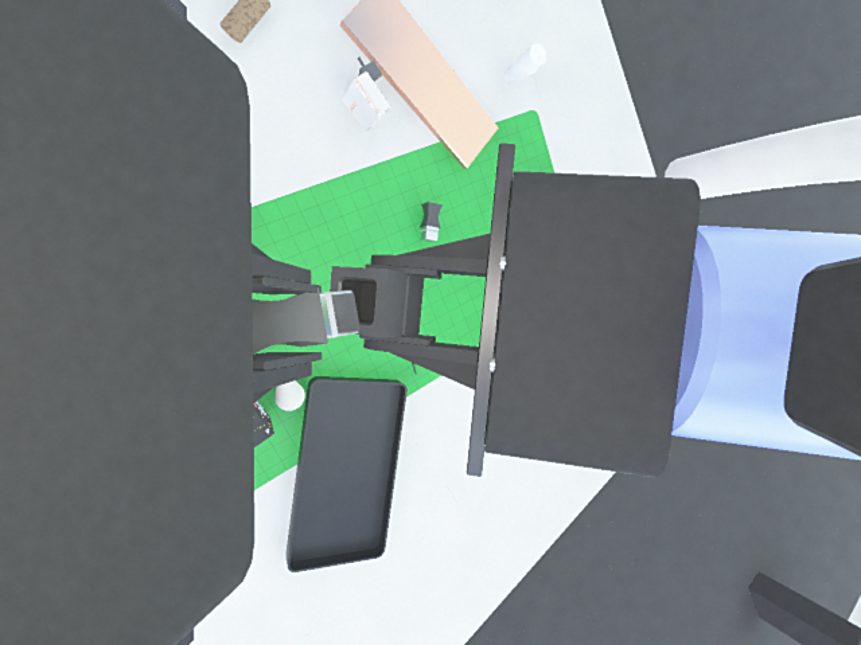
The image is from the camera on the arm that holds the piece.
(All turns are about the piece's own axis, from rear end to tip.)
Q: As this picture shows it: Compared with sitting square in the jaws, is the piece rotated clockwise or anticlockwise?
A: Anticlockwise

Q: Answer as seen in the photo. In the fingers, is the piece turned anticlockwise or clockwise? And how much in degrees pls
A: 6° anticlockwise

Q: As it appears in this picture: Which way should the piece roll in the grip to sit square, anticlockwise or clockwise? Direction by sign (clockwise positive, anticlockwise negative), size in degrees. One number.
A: 6
